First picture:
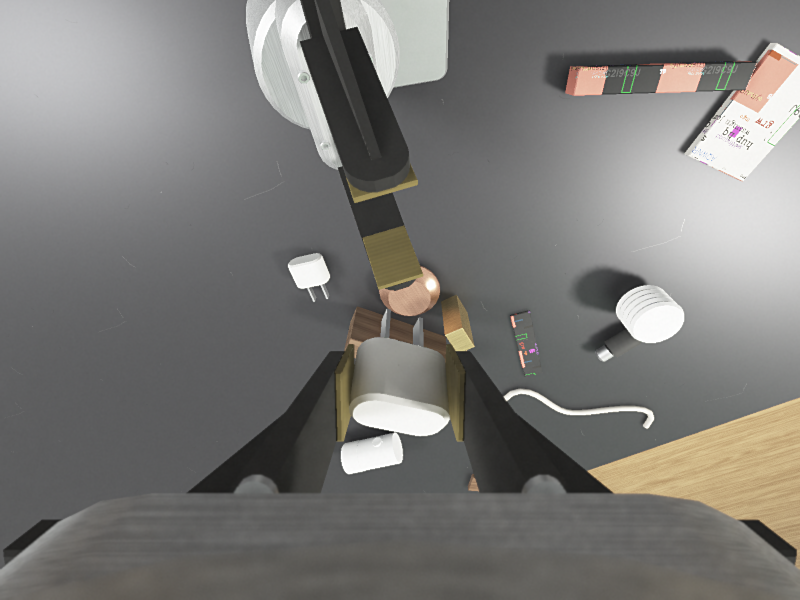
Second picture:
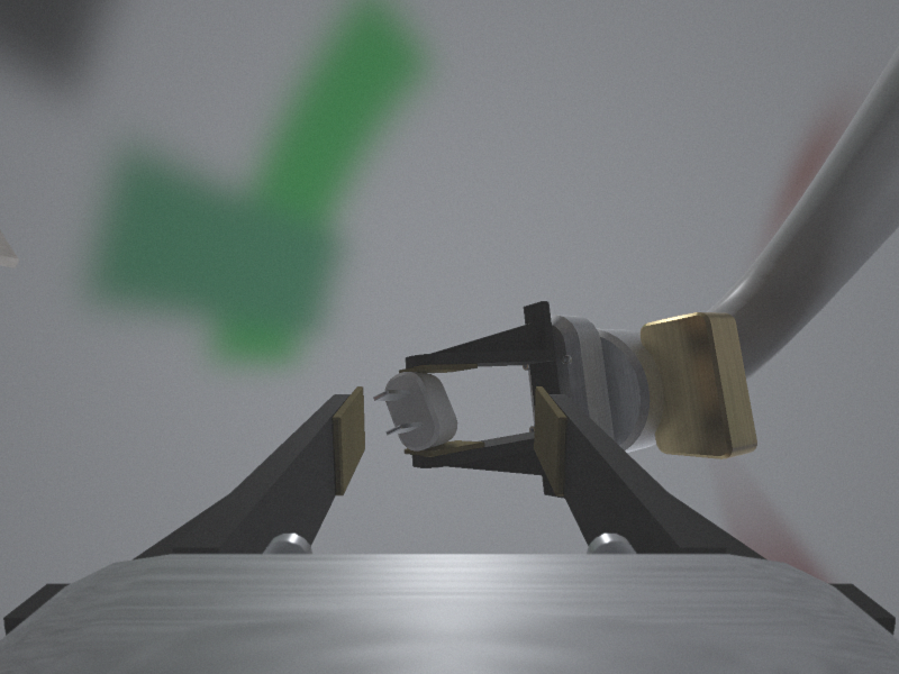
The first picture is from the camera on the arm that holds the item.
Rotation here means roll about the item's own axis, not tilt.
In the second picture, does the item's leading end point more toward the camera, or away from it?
Toward

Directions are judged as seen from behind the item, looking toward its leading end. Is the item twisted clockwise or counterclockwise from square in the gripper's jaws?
Clockwise
